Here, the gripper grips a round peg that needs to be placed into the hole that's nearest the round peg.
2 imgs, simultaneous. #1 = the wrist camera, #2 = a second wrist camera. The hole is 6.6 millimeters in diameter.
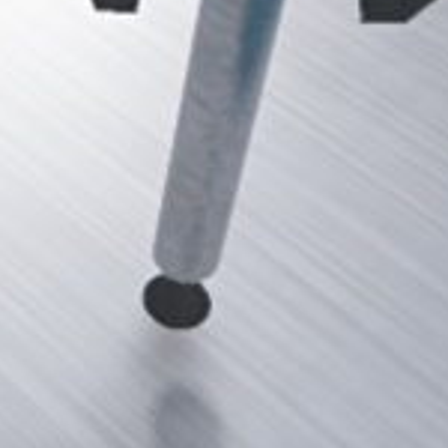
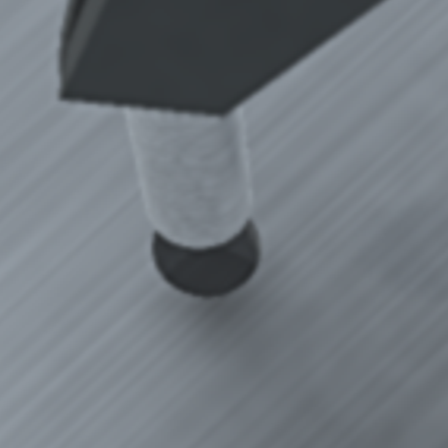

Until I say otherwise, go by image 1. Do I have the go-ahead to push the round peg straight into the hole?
Yes. It's lined up and straight, so guide it straight in.
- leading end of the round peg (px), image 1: (185, 256)
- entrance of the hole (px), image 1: (176, 300)
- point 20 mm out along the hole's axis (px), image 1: (206, 166)
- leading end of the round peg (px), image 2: (198, 201)
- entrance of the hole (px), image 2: (206, 247)
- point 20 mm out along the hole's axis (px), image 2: (180, 102)
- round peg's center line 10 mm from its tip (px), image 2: (186, 127)
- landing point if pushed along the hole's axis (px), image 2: (207, 249)
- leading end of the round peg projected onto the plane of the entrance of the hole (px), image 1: (175, 301)
